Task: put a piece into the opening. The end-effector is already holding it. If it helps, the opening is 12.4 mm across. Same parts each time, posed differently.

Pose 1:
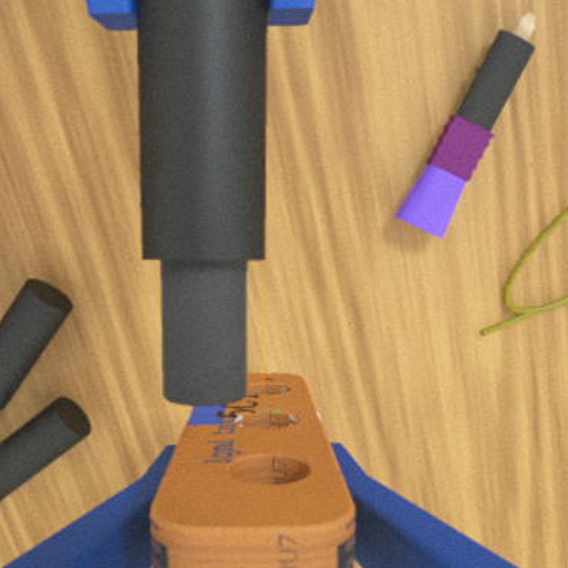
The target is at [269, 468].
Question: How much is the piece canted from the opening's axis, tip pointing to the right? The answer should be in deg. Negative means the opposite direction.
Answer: -1

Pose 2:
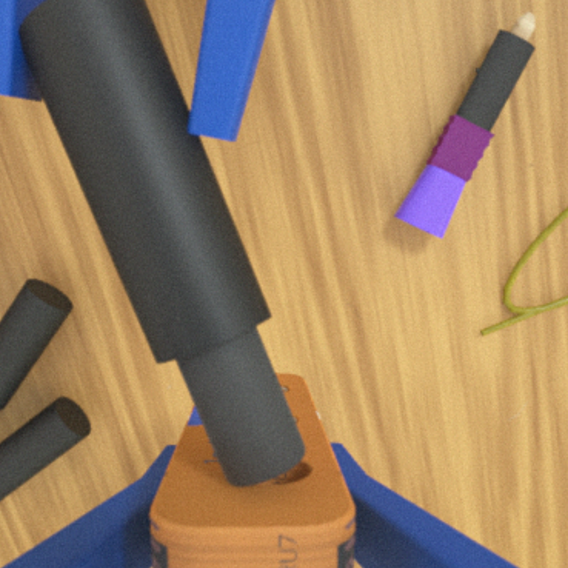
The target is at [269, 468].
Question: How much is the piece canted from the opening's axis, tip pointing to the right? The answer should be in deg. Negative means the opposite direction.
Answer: +21

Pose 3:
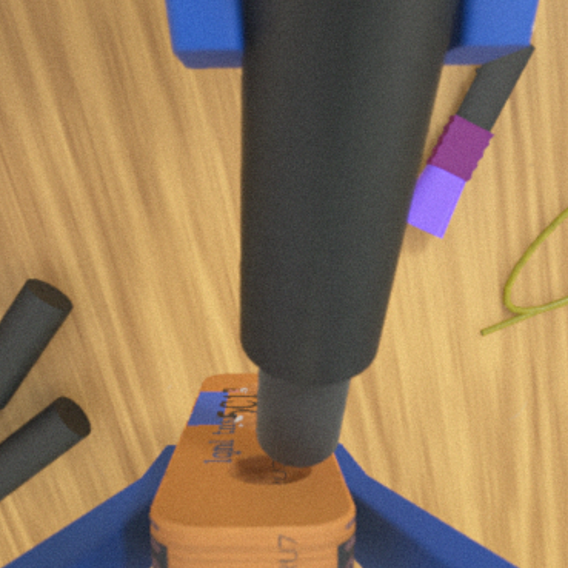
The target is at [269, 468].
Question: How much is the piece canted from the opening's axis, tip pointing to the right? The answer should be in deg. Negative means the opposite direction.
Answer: -3

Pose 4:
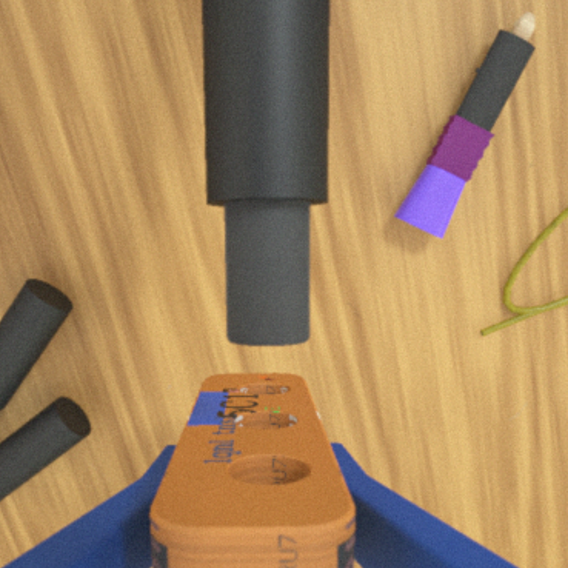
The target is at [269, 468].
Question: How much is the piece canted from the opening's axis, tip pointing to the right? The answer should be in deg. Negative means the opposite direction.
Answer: 0

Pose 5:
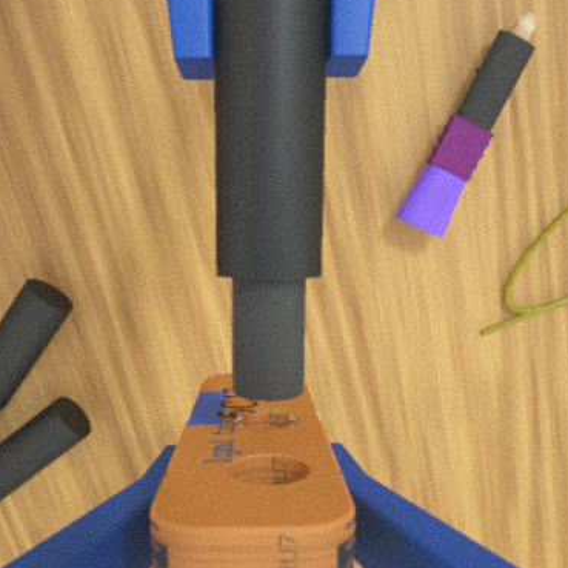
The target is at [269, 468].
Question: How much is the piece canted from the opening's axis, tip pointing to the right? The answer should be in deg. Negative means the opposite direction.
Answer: -1

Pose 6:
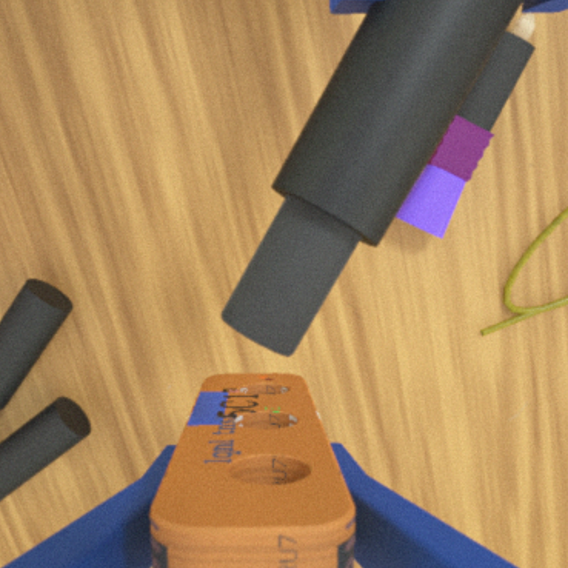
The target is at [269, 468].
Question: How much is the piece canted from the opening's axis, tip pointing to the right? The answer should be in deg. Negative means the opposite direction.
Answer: -30

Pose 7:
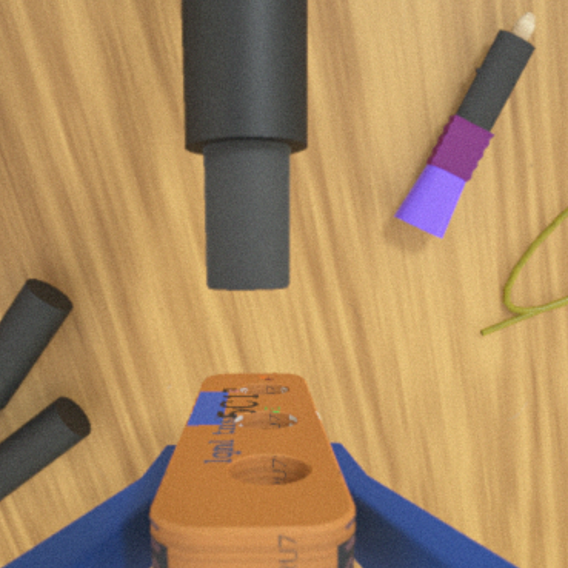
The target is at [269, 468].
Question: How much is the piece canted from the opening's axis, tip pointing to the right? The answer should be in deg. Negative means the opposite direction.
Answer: 0
